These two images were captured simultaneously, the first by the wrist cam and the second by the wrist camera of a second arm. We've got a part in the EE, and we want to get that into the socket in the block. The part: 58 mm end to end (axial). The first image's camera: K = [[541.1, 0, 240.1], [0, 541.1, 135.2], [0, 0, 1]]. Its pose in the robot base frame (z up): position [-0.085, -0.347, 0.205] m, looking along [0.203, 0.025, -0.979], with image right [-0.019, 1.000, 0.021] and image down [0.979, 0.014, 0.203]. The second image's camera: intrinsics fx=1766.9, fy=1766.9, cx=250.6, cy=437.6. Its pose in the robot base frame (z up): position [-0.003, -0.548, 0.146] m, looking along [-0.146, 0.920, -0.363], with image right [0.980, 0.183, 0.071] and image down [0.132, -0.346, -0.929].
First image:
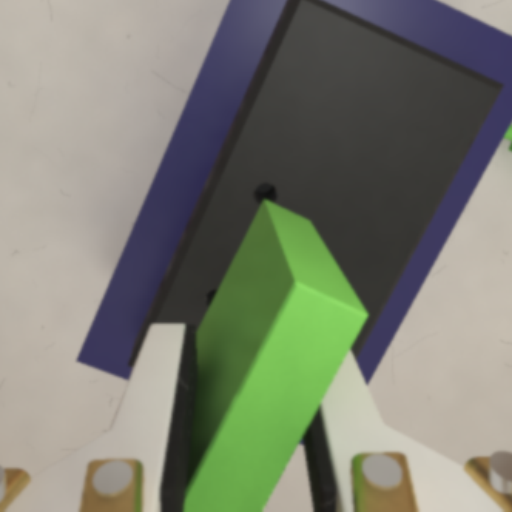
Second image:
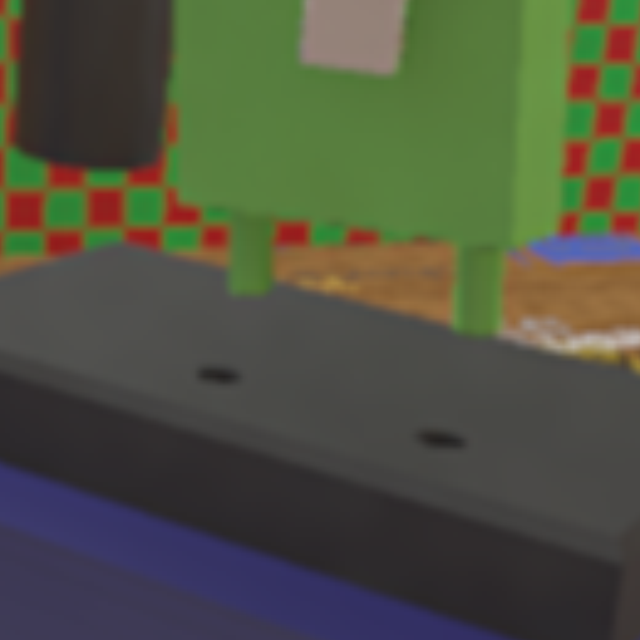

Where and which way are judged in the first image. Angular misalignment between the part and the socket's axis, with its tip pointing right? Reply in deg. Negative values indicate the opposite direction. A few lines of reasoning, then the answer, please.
Tip at (237, 281)
50 mm back along its center line: (251, 409)
If it were straight, that would be at (243, 433)
The difference has a component of 9.5 px right
At about 6.58 px/mm, that's 9.5 / 6.58 = 1.4 mm
Its rear end leans asin(1.4 / 50) = 2° that way, so its tip points left
Answer: -2

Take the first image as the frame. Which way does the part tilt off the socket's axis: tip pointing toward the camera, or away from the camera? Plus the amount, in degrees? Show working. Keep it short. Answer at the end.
If it were straight, the part would be seen about 27° from end-on
It's seen about 22° from end-on
Its rear end leans 27 - 22 = 5° toward the camera, so its tip points away from the camera
Answer: away, 5 degrees

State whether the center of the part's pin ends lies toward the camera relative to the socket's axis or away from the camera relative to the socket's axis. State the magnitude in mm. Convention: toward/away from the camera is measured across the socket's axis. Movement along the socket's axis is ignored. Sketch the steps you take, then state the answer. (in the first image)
The first image: tip at (237, 281), socket at (240, 248)
The second image: tip at (358, 311), socket at (326, 405)
Let g be the gap along the axis, d the offset away from the first image's camera, and s the offset to the right in the first image
s ≈ -1.0 mm
In the first image it looks 7.8 mm out along the axis: 0.4 g + 0.92 d + 0.01 s = 7.8
In the second image it looks 11.7 mm out along the axis: 0.94 g - 0.02 d + 0.34 s = 11.7
Solving: g = 12.9 mm, d = 2.9 mm
Answer: away, 2.9 mm

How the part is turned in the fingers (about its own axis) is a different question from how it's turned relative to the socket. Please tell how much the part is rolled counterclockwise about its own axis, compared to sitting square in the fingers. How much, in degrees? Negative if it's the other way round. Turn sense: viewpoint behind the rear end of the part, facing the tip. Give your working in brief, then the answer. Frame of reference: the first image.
Across its tip, its midline runs from (227, 276) to (247, 285)
Square in the fingers, that would run from (226, 281) to (248, 280)
So it's rolled about 28° clockwise
Answer: -28

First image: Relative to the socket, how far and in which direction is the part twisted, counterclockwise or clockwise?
It's twisted 3° clockwise.

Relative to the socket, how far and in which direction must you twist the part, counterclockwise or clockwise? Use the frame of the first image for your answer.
Twist it 3° counterclockwise.
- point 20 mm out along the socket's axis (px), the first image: (242, 283)
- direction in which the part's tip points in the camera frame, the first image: [-0.05, -0.12, 0.99]
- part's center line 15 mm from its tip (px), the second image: (360, 187)
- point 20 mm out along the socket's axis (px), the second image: (341, 249)
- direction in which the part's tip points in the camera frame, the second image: [0.00, 0.94, 0.33]
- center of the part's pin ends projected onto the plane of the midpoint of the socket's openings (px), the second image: (349, 410)
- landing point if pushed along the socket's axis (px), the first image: (237, 258)
